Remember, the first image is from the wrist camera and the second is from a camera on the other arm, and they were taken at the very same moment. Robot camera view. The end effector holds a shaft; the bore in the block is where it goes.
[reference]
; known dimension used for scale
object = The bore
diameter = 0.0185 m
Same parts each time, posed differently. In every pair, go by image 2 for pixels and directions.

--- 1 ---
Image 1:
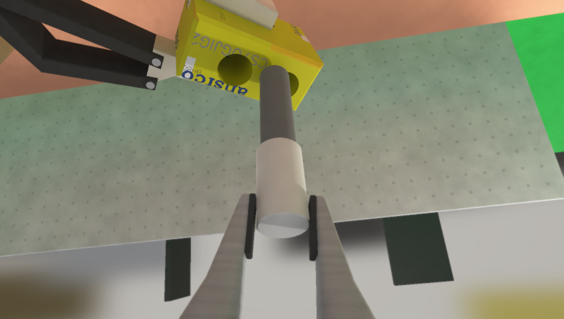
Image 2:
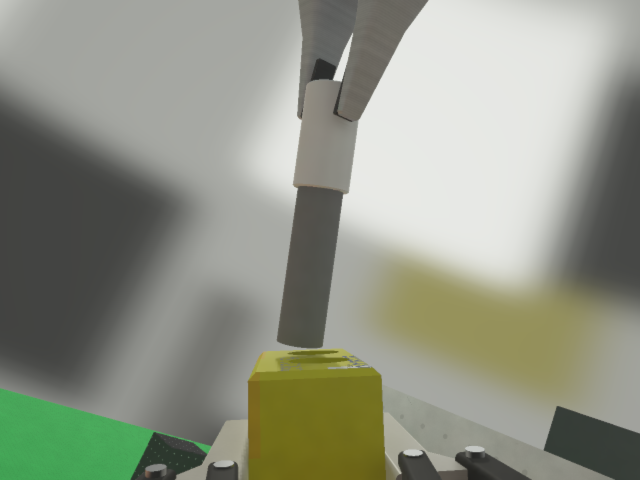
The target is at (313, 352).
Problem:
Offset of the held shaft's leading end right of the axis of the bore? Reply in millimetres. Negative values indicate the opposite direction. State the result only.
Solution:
-5
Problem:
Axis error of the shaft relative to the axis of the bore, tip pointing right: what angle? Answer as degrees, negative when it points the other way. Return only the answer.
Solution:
-9
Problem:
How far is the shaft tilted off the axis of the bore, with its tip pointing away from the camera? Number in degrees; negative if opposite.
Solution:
7

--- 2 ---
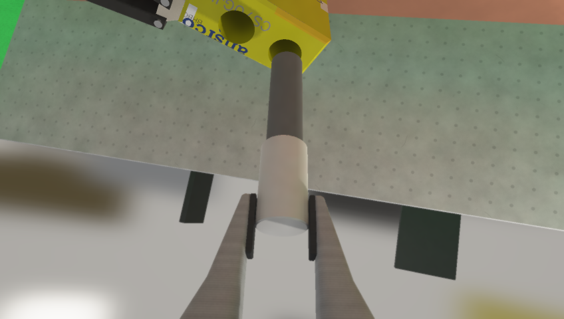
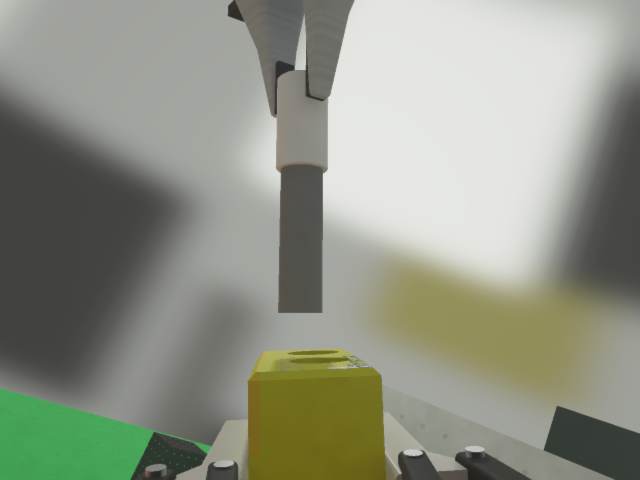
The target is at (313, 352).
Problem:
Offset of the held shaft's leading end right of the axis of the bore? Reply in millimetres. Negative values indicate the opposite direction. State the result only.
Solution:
-4
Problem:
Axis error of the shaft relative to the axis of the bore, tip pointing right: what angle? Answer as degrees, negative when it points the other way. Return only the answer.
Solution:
-2
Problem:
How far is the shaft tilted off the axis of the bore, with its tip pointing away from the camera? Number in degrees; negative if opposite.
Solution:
-1

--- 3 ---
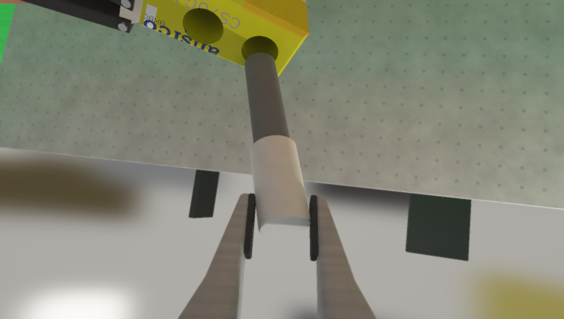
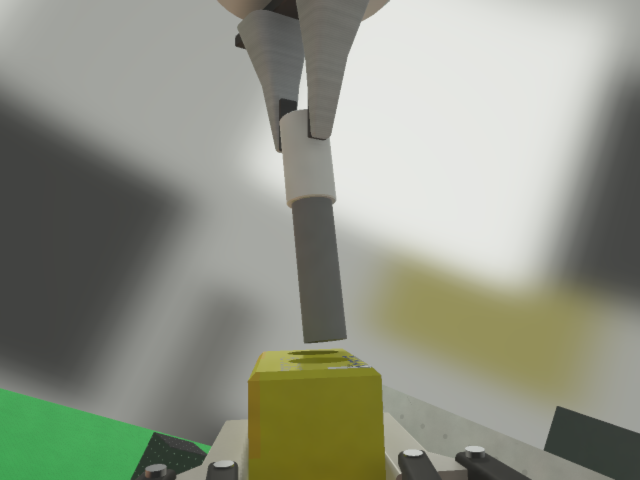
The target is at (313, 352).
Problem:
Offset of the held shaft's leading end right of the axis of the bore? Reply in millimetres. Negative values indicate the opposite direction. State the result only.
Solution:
5
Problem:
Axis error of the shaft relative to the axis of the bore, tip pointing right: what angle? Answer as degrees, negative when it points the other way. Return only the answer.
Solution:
4
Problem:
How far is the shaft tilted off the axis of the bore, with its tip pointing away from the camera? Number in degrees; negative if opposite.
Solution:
-6

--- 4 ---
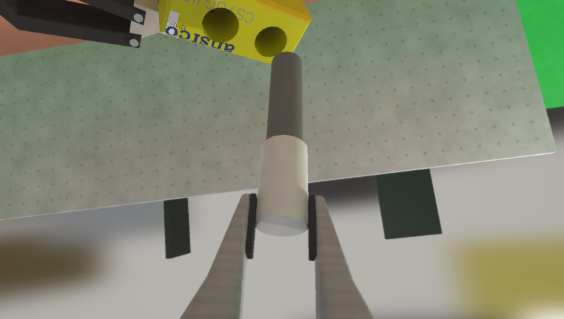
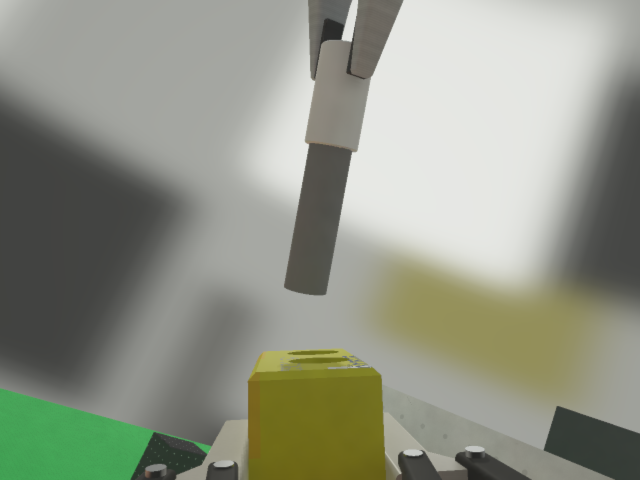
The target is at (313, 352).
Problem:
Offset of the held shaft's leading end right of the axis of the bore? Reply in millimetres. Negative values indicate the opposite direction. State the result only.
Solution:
-2
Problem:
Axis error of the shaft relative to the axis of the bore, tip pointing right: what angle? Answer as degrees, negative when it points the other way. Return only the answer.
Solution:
-12
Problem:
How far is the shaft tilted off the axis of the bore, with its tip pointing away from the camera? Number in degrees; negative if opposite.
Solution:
13

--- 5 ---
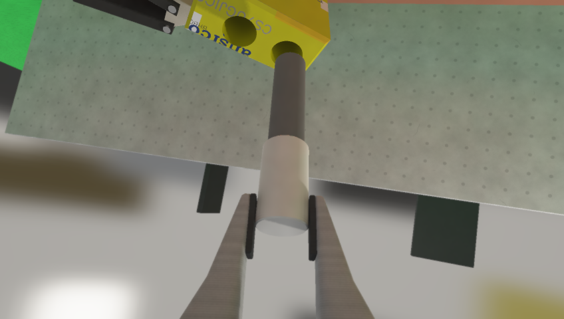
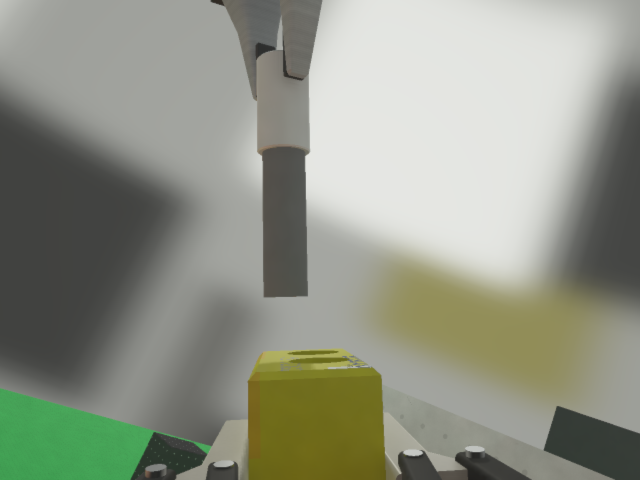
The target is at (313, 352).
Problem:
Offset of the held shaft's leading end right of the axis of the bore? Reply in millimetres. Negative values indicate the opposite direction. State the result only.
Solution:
-9
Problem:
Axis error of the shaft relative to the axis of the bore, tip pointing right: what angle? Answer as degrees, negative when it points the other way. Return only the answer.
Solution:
0
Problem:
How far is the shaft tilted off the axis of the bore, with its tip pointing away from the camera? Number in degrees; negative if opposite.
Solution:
1
